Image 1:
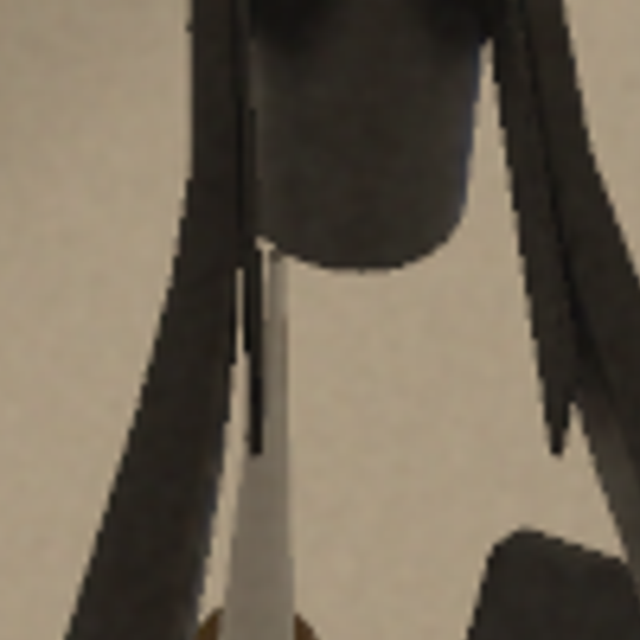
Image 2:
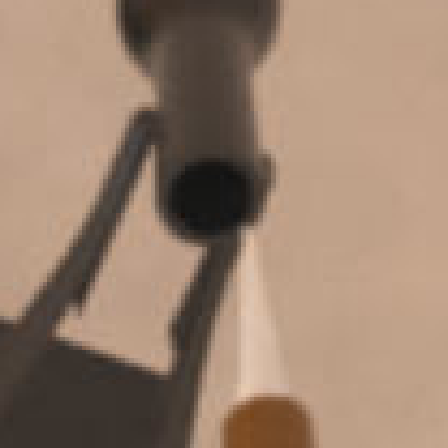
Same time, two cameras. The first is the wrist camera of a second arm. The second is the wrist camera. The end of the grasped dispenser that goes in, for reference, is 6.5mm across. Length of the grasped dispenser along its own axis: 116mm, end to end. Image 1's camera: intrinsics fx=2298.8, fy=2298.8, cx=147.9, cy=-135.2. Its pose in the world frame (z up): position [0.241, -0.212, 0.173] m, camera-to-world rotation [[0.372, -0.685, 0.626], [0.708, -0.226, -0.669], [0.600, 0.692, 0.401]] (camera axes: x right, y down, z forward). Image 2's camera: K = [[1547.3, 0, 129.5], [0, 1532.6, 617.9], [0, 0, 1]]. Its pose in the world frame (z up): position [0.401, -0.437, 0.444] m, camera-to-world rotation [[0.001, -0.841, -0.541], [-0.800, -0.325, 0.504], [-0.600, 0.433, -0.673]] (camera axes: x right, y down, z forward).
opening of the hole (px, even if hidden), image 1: (351, 188)
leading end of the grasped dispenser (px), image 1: (275, 256)
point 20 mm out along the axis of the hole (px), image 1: (337, 376)
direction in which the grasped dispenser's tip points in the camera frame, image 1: [0.00, -0.79, -0.61]
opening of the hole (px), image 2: (210, 198)
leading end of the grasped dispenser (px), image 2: (247, 231)
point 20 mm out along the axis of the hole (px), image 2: (215, 267)
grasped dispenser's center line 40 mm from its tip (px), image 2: (263, 390)
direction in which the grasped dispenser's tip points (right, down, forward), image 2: [0.01, -0.67, 0.74]
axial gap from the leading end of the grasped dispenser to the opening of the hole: 7.7 mm
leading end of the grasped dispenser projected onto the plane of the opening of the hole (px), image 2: (244, 205)
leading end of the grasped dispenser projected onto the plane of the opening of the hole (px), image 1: (279, 180)

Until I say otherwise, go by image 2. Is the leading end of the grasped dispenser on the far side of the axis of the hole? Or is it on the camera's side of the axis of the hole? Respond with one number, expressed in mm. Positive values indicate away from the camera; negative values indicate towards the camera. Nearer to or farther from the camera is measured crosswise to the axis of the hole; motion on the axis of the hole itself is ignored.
+1.7

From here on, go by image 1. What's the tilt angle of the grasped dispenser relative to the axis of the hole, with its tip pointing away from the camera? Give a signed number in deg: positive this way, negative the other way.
0
